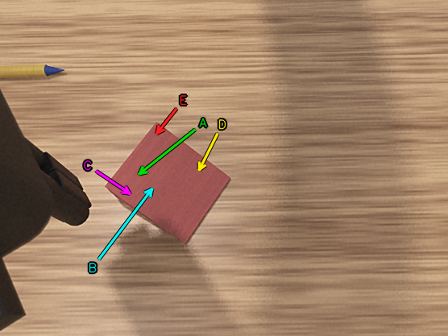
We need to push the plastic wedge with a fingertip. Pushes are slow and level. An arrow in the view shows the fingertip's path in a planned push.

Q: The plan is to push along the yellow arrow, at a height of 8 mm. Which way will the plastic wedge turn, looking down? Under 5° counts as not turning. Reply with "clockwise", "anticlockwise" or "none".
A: clockwise
